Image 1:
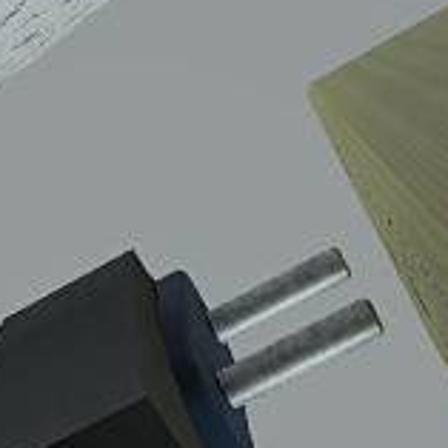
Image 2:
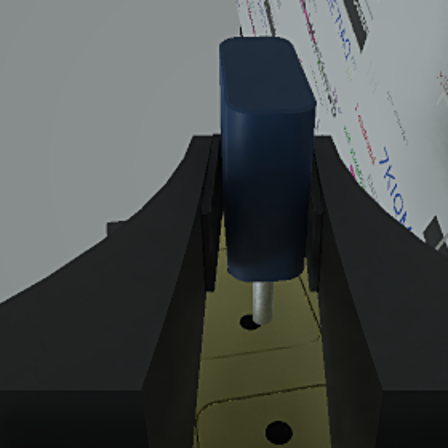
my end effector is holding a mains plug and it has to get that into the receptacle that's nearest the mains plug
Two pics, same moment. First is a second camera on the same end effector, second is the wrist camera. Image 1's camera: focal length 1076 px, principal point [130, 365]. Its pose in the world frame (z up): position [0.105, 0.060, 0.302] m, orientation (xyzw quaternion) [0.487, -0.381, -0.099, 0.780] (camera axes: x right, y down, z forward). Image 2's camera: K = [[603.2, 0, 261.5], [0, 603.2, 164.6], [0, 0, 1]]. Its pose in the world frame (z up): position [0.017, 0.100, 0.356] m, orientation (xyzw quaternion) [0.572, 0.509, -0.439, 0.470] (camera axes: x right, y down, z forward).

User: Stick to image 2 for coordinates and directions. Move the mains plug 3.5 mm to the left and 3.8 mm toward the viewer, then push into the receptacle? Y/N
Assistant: No. That move goes the wrong way. Turn the mains plug 5 deg anticlockwise, as seen from its rear end. Move the mains plug 3.5 mm to the left and 3.8 mm away from the viewer. Then guide it straight in.
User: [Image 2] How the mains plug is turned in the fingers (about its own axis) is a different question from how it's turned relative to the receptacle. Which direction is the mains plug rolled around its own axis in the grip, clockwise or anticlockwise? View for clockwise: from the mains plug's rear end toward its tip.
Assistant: anticlockwise
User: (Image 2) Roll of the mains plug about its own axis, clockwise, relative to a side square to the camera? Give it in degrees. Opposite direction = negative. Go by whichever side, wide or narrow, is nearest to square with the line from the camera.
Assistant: -7
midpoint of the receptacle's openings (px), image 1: [405, 276]
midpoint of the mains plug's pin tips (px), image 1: [359, 285]
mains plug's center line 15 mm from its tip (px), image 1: [240, 346]
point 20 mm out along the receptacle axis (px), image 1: [250, 354]
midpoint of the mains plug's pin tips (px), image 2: [258, 289]
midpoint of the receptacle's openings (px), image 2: [243, 294]
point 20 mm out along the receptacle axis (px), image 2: [242, 226]
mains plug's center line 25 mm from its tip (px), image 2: [260, 200]
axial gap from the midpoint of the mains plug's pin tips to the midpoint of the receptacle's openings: 4.9 mm
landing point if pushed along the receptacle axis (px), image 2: [258, 305]
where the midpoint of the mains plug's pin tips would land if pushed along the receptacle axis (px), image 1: [400, 264]
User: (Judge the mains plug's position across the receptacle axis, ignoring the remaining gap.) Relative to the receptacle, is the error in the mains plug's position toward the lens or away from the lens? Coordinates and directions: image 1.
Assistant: Toward the lens
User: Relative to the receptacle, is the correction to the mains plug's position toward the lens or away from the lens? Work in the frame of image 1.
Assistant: Away from the lens
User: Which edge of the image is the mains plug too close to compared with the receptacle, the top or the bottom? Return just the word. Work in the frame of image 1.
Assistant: top
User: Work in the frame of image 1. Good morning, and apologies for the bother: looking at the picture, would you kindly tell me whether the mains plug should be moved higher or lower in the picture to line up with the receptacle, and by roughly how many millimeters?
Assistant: Lower, by 1.4 mm
